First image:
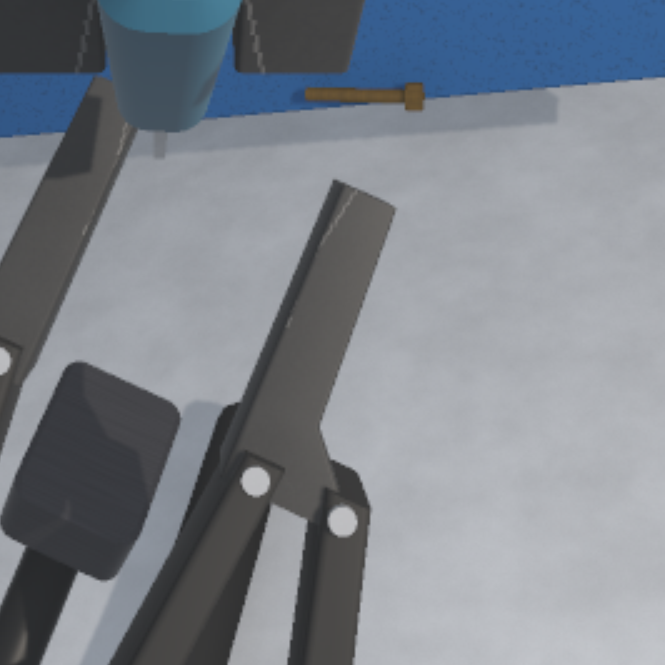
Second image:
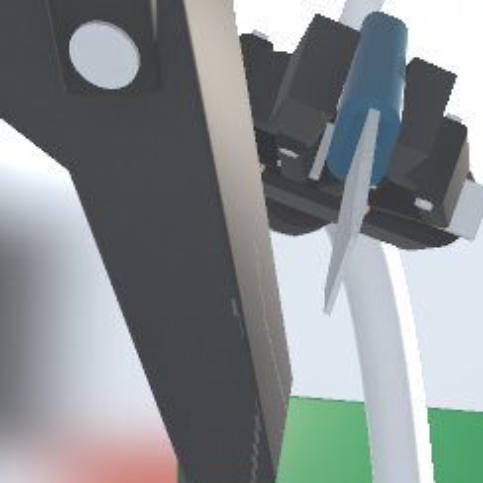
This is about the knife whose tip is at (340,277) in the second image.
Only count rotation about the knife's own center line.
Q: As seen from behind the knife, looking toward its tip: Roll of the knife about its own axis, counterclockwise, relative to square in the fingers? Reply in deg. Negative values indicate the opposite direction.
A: -3
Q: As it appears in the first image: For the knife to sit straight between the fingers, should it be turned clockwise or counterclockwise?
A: Counterclockwise
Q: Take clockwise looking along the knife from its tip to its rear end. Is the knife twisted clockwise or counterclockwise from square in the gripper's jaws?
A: Counterclockwise
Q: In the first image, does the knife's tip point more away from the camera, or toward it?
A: Away
